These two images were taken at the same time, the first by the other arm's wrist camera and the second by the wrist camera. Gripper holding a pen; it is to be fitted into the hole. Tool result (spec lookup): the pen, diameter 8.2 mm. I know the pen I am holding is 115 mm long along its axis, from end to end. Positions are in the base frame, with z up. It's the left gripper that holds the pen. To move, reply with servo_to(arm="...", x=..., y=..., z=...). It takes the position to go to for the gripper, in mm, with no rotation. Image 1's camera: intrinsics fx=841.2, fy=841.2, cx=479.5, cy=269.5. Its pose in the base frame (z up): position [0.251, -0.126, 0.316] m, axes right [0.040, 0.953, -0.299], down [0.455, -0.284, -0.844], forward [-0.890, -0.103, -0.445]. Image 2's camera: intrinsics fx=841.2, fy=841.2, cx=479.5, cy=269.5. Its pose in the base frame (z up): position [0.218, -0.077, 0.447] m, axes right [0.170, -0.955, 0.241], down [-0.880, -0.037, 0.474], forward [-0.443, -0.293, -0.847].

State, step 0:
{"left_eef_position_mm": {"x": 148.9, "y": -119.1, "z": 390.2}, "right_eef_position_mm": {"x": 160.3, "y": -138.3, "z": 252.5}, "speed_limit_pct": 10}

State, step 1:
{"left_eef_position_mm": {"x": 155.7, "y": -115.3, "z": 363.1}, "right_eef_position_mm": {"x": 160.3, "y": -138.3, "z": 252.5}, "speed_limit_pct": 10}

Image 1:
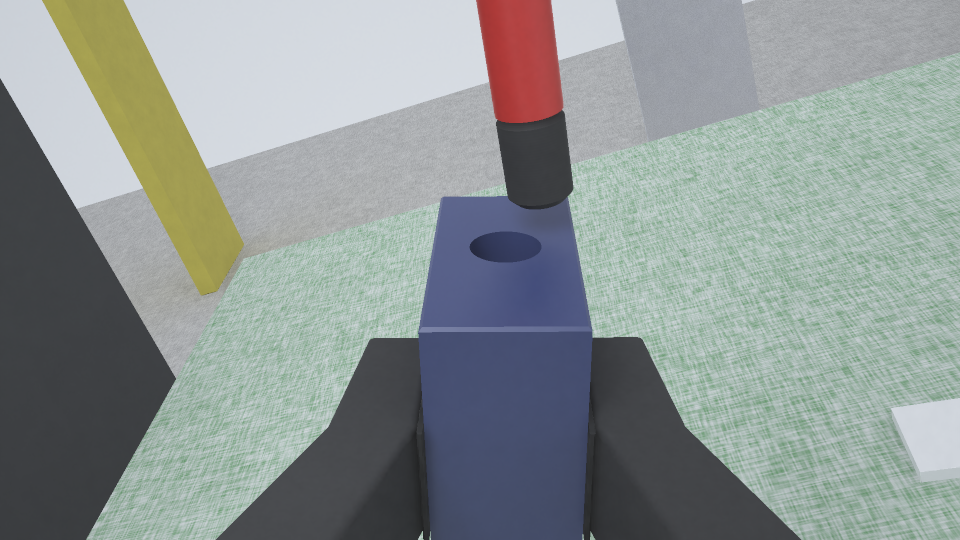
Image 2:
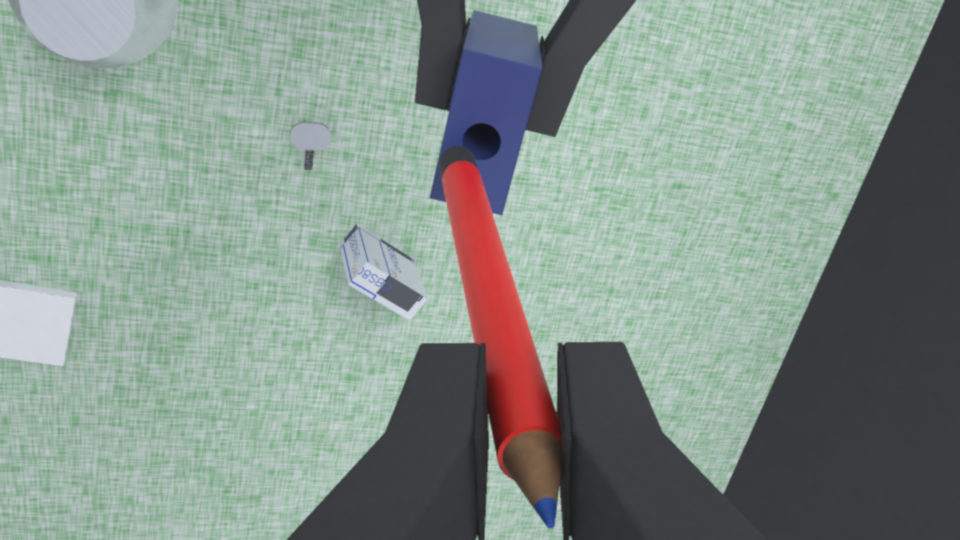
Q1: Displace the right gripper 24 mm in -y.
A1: servo_to(arm="right", x=160.3, y=-162.3, z=252.5)
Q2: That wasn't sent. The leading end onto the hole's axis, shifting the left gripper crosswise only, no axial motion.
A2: servo_to(arm="left", x=159.9, y=-119.9, z=364.4)
